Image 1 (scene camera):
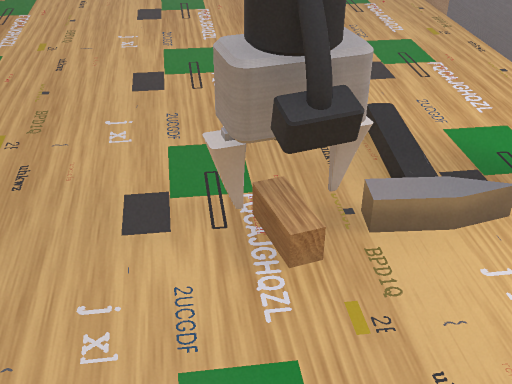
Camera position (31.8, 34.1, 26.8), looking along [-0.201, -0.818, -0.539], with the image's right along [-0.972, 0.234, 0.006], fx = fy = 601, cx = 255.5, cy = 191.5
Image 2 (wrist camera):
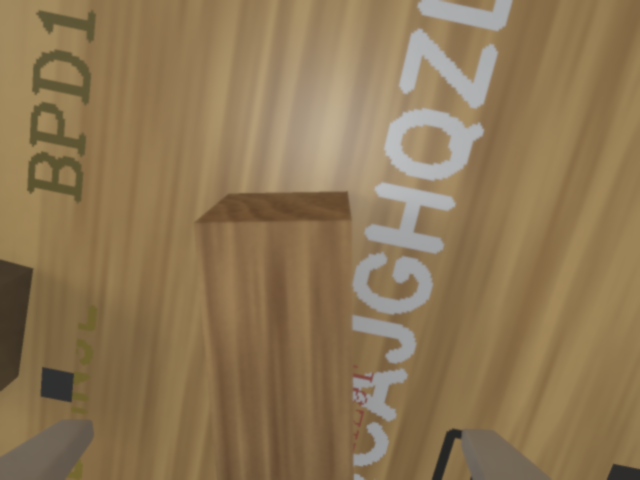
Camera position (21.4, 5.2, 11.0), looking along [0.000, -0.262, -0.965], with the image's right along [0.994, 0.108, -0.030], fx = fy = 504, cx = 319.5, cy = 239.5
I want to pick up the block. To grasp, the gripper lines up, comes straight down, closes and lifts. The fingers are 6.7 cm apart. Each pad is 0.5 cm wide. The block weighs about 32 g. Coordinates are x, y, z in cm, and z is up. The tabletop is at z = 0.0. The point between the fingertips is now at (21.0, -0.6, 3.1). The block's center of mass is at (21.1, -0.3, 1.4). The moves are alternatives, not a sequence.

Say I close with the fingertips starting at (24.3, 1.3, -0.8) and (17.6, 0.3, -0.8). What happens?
A finger hits the table on the way in.

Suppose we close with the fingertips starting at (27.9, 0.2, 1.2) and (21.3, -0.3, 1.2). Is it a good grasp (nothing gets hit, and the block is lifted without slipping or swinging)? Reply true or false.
false

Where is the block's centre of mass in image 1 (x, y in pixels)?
(286, 219)
